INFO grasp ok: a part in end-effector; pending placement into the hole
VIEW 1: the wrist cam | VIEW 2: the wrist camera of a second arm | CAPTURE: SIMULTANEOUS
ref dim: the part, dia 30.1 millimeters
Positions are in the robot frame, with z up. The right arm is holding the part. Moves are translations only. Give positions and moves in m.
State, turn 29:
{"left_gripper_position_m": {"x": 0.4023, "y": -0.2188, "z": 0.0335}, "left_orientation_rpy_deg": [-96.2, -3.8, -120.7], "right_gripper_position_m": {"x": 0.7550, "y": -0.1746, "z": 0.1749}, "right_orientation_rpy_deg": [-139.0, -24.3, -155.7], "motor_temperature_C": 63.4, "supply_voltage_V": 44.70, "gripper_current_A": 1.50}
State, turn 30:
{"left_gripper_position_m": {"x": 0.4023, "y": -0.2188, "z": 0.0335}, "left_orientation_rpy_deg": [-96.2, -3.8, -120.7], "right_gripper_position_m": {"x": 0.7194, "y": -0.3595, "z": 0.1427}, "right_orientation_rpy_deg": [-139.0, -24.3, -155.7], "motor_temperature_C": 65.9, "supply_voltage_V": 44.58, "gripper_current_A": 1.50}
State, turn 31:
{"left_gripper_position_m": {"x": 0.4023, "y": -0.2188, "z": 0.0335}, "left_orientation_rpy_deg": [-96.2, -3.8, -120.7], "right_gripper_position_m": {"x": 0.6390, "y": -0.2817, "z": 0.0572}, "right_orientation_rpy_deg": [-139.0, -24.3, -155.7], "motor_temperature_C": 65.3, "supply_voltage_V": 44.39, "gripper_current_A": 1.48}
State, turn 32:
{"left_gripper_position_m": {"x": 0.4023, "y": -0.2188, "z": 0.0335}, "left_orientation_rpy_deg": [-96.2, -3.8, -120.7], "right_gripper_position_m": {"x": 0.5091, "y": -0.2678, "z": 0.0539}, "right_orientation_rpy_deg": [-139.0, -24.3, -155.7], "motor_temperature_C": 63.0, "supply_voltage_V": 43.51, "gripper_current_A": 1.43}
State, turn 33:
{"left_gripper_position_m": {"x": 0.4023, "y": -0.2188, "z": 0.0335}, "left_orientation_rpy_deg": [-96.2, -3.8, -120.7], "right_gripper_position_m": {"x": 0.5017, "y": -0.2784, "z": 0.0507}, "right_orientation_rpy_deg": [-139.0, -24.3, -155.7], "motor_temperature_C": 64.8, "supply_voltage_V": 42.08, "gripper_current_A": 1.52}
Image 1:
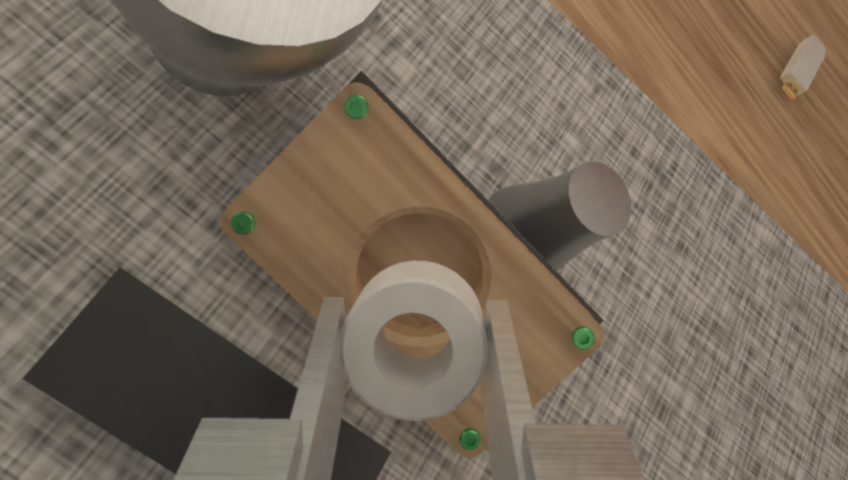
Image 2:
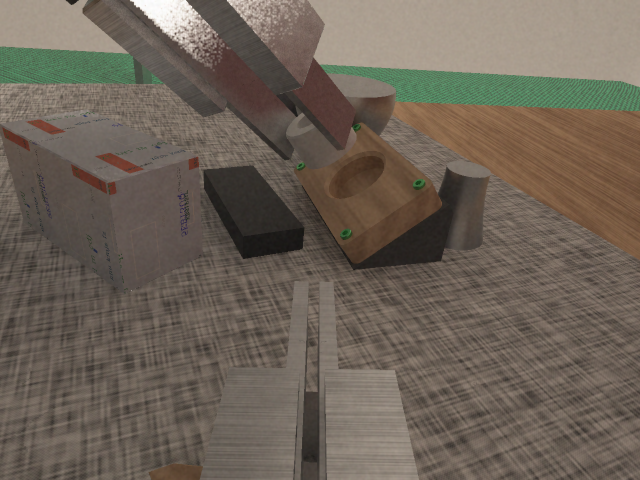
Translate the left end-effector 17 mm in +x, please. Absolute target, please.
{"x": 0.4193, "y": -0.2188, "z": 0.0335}
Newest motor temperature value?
64.8 C
